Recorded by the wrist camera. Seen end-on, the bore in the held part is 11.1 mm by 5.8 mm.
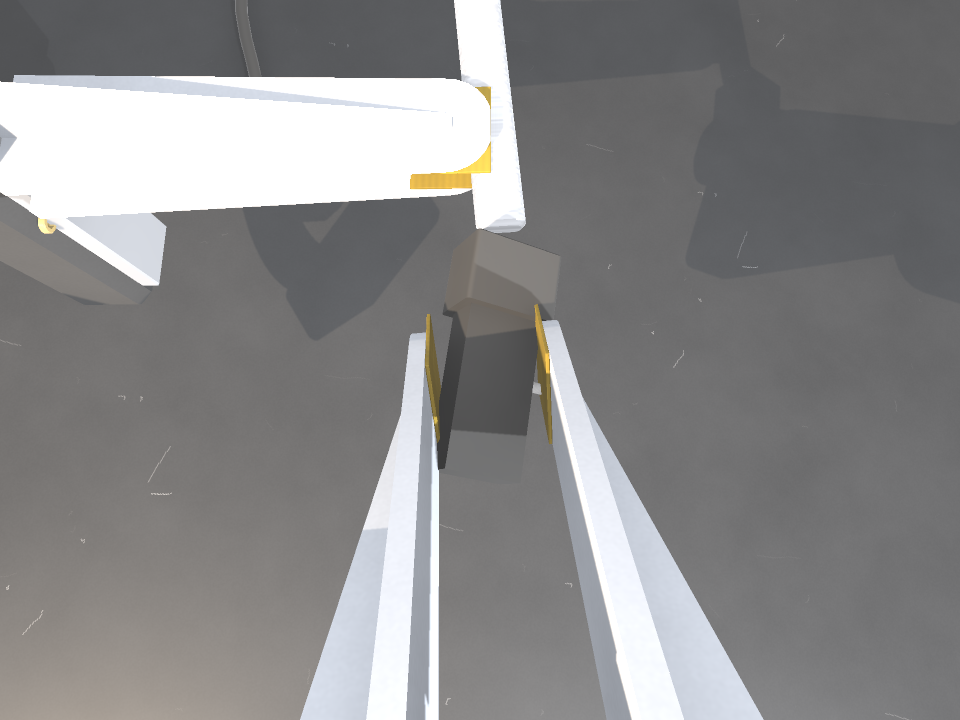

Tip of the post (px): [501, 229]
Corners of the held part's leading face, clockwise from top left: [451, 249], [478, 226], [563, 255], [531, 275]
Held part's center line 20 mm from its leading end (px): [493, 344]
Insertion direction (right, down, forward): [-0.09, -0.97, 0.24]
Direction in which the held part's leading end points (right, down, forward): [0.15, -0.95, 0.26]
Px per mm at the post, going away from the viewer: 2.0
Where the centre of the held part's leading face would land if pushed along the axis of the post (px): [503, 221]
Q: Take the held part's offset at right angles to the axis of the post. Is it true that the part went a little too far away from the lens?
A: No
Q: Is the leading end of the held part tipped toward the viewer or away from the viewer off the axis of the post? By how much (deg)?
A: 3° away
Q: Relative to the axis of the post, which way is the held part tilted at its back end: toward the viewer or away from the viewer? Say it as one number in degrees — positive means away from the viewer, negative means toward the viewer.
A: -3
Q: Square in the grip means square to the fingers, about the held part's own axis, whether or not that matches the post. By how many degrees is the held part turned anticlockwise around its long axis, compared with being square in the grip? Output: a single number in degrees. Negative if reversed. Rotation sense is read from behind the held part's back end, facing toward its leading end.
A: -27
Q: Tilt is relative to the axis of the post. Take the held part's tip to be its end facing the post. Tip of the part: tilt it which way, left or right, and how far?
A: 13° to the left
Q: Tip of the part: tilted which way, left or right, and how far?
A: 13° to the right
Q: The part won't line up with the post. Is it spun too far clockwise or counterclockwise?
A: It's spun 21° too far clockwise.
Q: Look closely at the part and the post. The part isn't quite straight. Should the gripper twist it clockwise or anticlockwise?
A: anticlockwise
